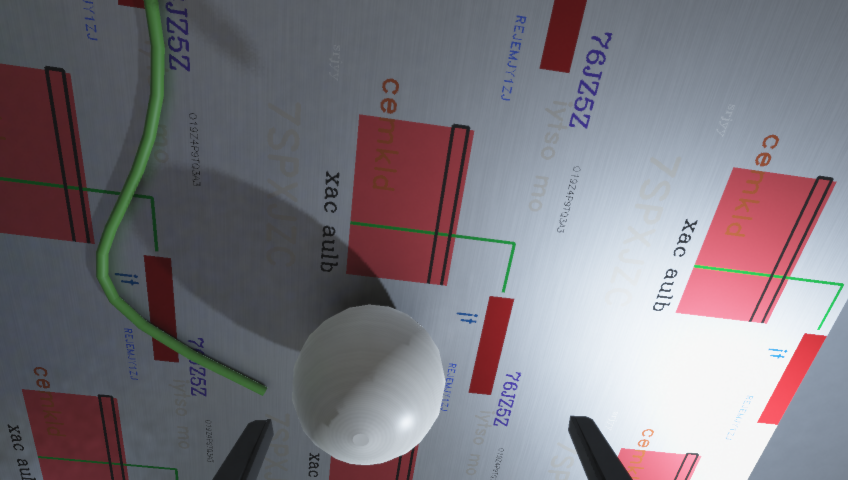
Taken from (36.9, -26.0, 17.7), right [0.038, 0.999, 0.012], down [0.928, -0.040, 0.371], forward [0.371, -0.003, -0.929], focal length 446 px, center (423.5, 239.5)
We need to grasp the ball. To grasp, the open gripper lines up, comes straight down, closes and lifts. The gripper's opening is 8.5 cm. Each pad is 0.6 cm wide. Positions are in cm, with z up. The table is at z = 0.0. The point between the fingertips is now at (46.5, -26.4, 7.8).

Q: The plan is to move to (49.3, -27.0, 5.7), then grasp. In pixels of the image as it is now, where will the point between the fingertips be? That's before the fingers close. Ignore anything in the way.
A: (406, 443)

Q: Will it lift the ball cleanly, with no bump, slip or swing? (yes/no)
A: no
